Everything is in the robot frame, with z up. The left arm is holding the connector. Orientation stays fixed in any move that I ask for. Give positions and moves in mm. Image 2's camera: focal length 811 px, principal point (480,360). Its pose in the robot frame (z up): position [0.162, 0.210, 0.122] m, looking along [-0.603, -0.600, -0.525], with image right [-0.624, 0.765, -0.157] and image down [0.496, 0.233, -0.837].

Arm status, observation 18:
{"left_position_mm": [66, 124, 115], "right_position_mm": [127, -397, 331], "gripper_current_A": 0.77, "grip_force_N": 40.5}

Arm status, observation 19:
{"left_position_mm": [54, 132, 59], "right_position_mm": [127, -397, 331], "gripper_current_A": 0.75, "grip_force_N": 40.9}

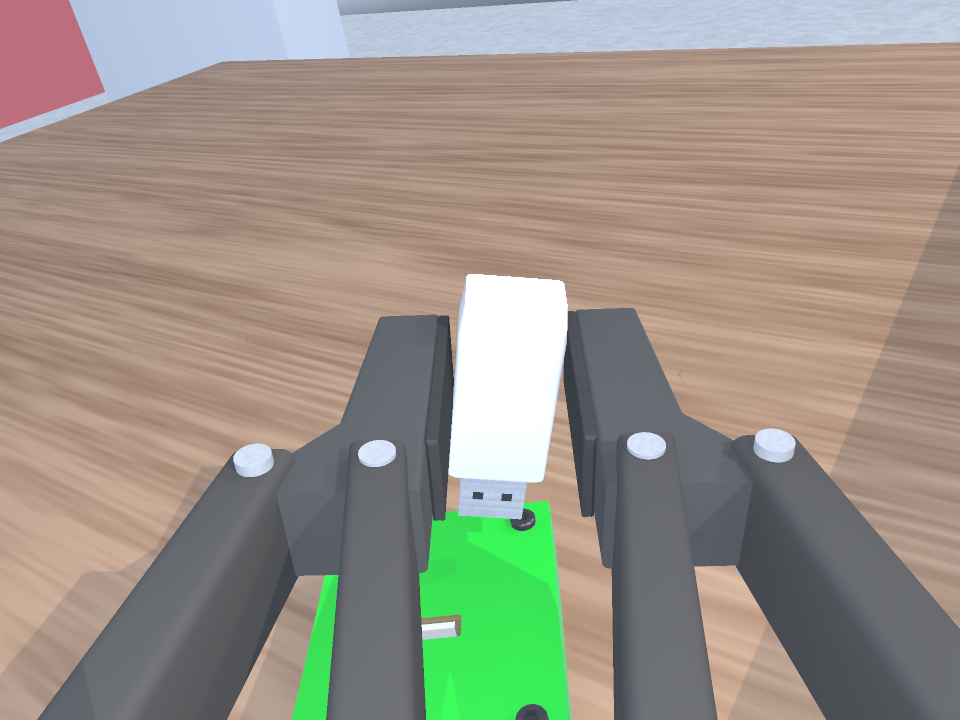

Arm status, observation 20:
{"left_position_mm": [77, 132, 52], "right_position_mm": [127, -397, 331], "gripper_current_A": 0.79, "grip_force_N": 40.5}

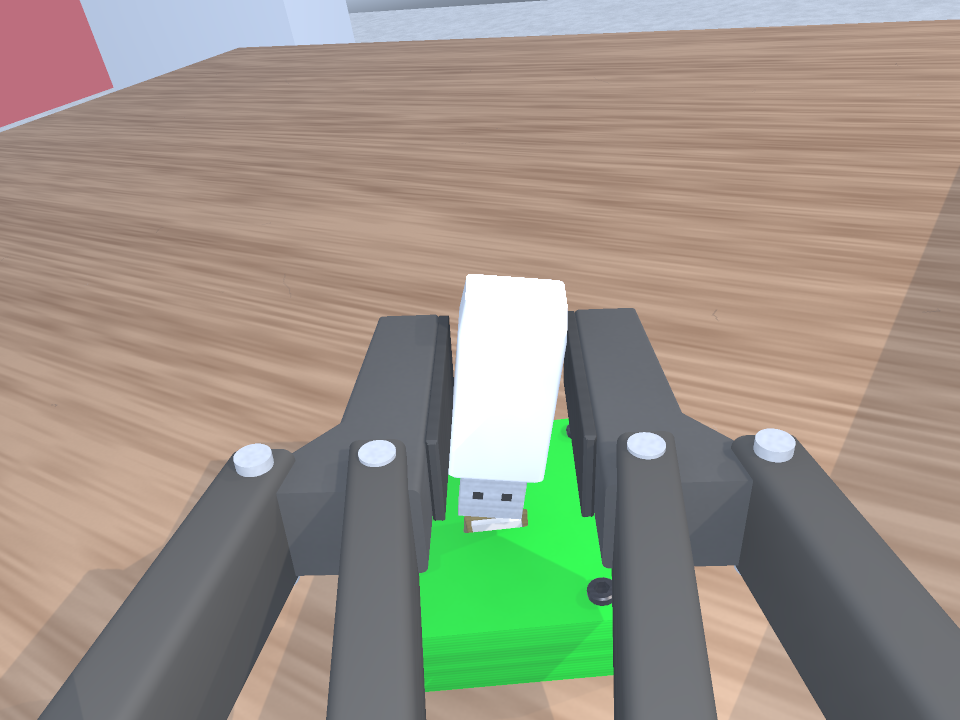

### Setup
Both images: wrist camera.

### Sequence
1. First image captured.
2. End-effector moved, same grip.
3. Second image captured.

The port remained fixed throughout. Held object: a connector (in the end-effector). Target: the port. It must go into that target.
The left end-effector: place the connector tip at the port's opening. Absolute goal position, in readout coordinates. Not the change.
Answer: [77, 133, 49]
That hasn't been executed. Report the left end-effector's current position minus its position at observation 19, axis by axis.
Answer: [23, 0, -7]
